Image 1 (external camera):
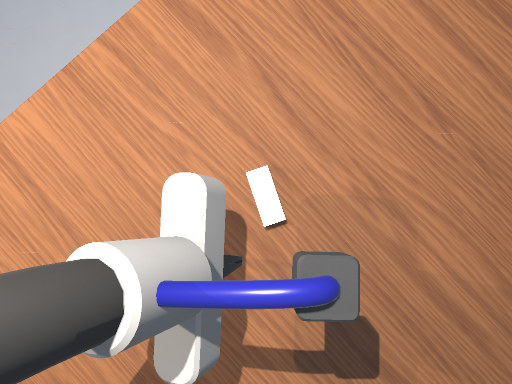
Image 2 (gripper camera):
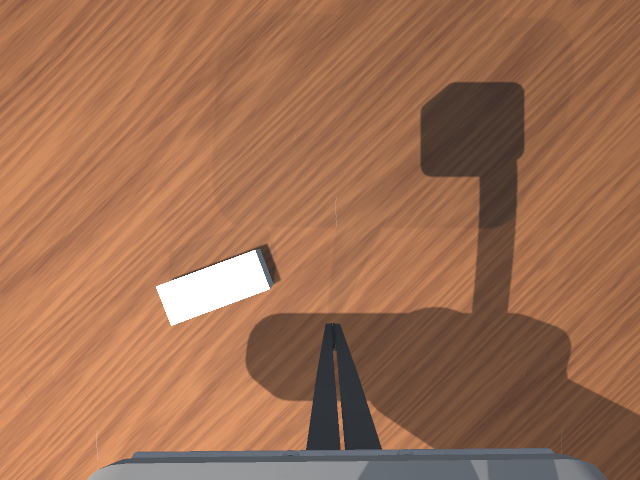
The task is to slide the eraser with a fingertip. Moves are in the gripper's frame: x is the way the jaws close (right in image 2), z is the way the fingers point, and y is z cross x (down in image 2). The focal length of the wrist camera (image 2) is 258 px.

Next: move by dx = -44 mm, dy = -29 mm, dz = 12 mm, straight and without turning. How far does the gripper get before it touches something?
About 38 mm
